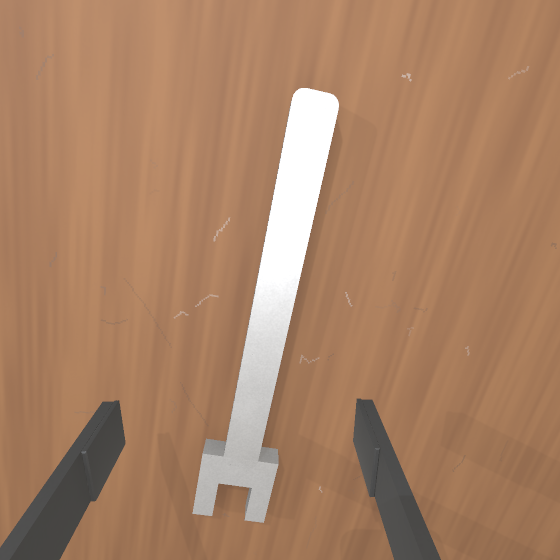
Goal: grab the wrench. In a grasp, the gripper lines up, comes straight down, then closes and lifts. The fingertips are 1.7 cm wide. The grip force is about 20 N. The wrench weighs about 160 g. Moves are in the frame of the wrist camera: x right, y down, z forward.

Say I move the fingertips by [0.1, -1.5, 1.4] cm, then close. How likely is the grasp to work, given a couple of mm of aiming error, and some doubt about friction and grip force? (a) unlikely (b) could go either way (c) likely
b

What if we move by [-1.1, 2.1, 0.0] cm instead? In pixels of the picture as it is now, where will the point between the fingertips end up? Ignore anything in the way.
[206, 483]

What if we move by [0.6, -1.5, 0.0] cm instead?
[258, 374]

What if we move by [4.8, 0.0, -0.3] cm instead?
[388, 424]
